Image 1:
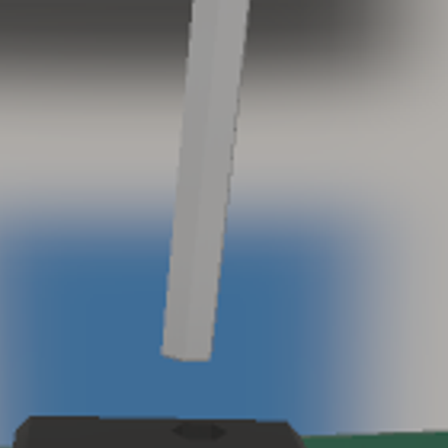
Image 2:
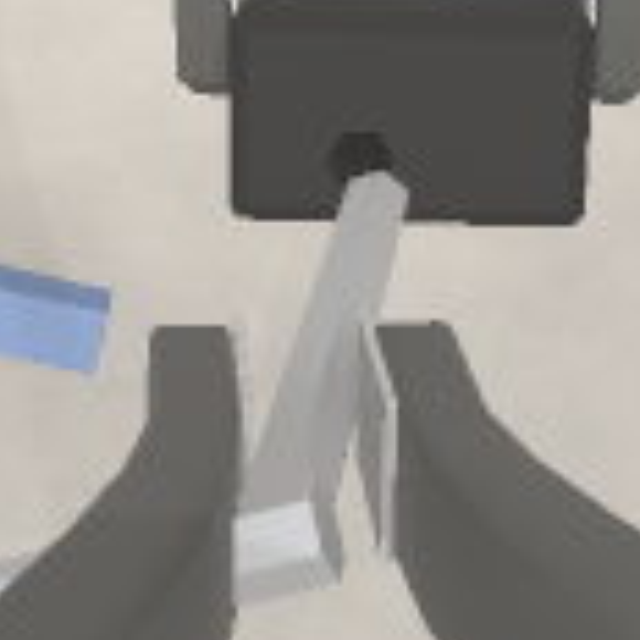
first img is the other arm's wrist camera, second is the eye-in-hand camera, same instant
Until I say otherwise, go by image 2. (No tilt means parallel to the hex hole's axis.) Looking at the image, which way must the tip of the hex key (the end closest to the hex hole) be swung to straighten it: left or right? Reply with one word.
left

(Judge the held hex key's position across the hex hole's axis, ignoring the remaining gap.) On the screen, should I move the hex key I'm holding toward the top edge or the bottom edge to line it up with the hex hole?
top

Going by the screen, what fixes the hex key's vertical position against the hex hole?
Bring it higher

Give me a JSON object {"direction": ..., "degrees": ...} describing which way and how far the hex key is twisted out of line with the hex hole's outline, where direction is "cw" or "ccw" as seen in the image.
{"direction": "ccw", "degrees": 19}

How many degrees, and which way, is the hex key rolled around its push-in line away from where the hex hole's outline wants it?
19° counterclockwise.

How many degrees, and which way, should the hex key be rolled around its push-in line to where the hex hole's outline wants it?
19° clockwise.

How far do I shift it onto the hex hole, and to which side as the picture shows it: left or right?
1.8 mm to the left

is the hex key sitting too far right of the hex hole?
yes
